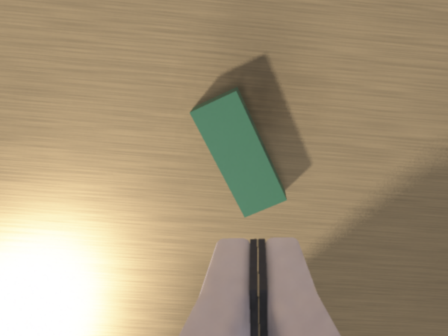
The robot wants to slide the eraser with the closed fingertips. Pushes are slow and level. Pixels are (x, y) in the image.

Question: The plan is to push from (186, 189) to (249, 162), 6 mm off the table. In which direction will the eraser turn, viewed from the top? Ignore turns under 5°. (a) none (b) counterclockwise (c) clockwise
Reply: b
